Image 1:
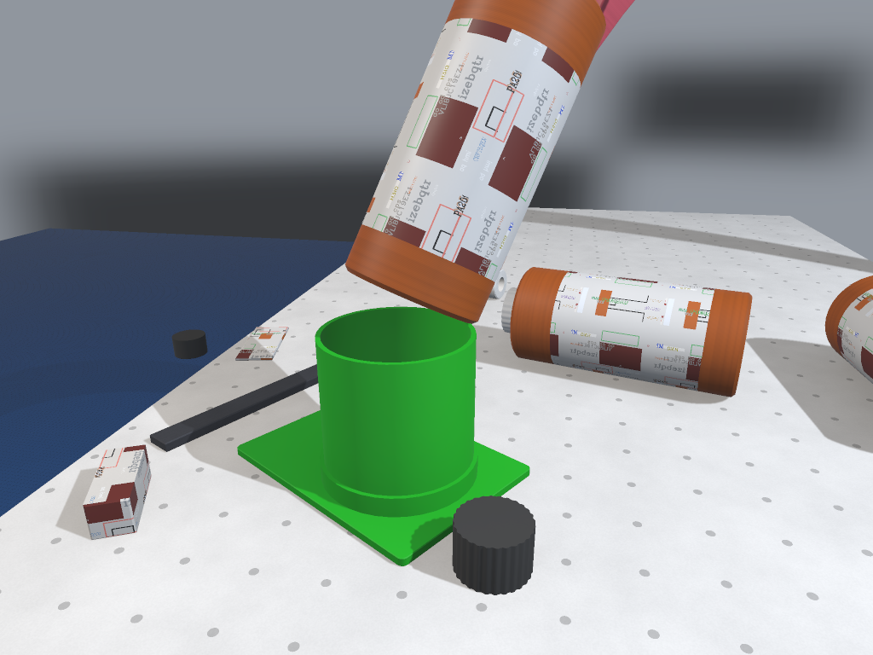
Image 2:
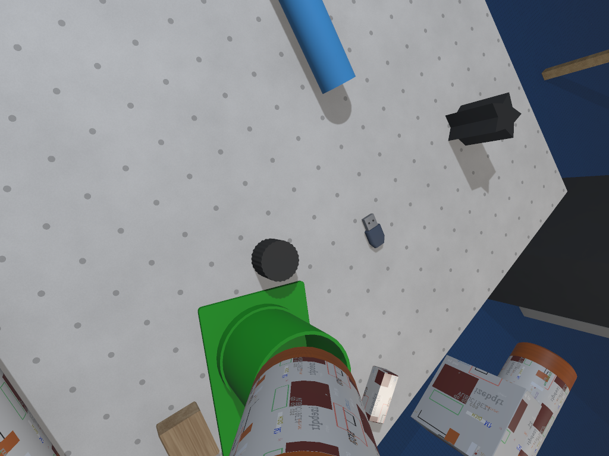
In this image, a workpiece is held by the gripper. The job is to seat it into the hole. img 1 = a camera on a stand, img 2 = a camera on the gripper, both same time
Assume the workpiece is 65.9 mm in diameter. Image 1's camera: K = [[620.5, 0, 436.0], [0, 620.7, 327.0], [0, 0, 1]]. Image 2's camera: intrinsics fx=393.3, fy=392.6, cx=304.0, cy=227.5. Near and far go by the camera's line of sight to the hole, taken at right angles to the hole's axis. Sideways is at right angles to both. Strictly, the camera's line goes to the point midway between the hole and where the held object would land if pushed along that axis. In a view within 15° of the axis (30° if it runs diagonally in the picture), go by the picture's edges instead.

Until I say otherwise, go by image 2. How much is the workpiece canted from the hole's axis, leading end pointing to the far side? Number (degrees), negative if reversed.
22
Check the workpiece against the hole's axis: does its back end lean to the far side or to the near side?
near side
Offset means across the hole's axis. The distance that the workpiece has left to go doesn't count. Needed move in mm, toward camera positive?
-6 mm
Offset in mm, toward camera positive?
6 mm
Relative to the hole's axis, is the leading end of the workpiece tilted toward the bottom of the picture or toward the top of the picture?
up
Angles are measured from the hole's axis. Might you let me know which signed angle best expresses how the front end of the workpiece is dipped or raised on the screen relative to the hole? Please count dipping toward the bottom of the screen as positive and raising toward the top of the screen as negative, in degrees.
-17°
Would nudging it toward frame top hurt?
No
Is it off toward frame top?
No
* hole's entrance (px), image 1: (396, 332)
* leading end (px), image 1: (410, 296)
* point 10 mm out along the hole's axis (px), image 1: (395, 311)
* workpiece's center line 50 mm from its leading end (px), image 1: (453, 195)
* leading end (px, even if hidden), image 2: (304, 399)
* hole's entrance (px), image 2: (304, 386)
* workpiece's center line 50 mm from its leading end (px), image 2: (304, 444)
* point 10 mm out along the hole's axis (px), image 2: (311, 393)
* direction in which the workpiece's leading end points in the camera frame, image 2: [0.00, 0.00, 1.00]
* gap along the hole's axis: 15 mm
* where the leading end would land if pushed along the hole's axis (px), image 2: (293, 388)
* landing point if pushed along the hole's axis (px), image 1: (411, 328)
